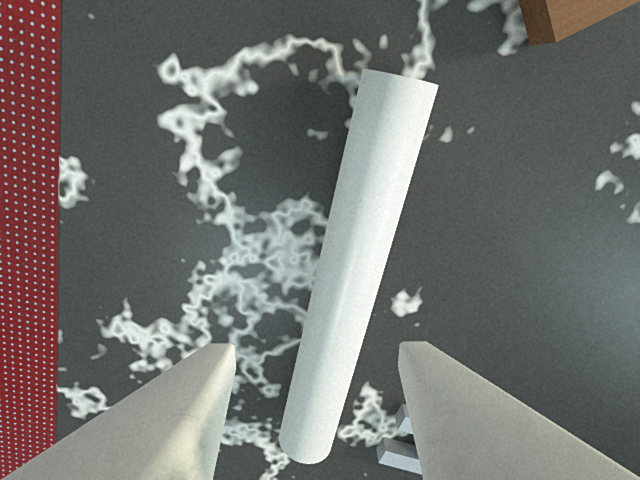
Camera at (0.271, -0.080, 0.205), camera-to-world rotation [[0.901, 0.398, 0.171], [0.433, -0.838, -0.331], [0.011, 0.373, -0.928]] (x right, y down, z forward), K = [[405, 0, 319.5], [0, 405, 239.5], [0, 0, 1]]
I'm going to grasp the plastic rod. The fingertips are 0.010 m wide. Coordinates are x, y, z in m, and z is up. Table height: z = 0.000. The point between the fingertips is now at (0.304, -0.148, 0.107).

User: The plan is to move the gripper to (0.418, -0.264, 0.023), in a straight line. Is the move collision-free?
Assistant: Yes.

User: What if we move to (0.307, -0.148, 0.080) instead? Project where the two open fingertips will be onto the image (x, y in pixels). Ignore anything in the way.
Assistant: (258, 310) and (392, 309)

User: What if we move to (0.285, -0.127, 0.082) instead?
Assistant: (217, 238) and (364, 237)

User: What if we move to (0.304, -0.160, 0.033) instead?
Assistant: (254, 275) and (355, 274)

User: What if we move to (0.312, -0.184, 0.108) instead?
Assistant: (217, 447) and (365, 445)

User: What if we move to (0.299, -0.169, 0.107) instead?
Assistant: (196, 402) and (352, 400)

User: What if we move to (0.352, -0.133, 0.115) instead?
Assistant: (410, 393) and (578, 391)

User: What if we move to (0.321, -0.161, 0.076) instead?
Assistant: (279, 343) and (404, 342)
